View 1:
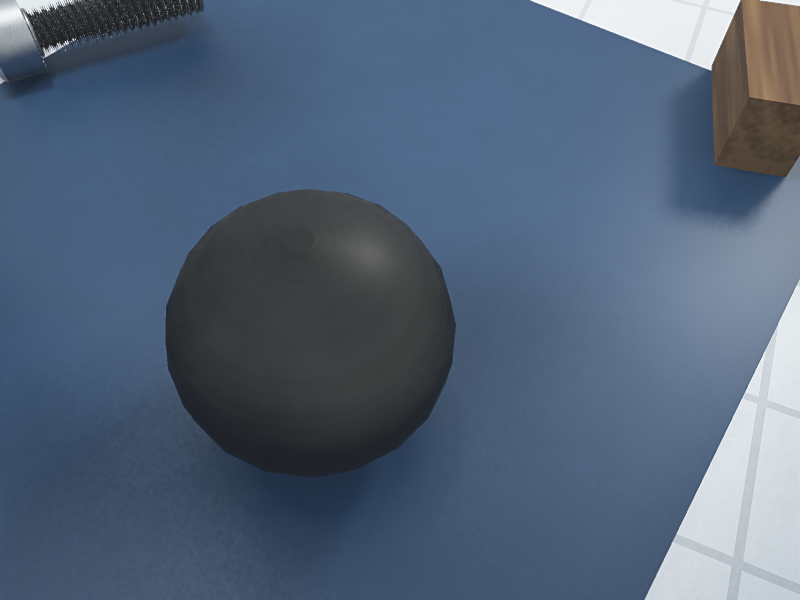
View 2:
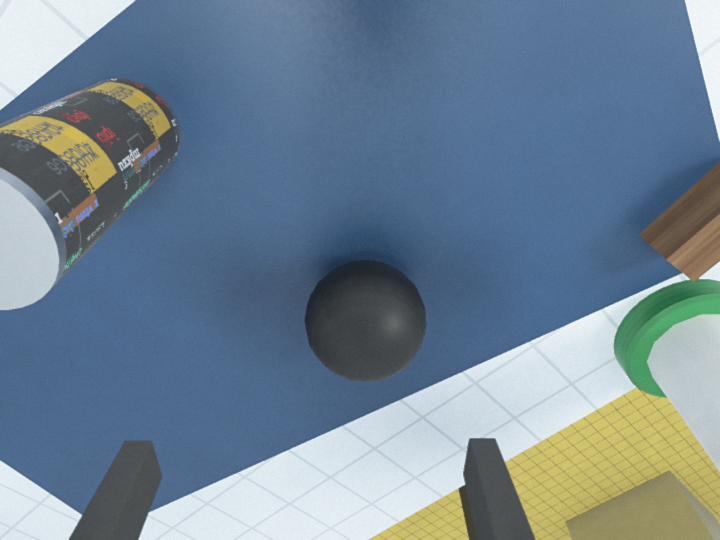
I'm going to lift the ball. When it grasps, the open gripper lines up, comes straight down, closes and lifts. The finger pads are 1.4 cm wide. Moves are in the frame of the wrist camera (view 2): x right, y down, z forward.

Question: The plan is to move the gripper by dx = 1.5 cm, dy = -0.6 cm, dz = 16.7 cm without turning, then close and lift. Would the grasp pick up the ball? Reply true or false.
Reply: true

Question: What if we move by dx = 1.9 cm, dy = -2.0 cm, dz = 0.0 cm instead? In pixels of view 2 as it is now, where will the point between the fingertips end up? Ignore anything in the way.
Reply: (390, 376)

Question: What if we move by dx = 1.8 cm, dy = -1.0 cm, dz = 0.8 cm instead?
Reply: (384, 410)

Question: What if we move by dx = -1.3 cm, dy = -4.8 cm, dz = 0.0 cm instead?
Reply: (261, 265)

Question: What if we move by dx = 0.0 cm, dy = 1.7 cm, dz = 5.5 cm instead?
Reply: (326, 447)

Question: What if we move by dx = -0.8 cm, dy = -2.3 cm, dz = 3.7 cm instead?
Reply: (299, 343)
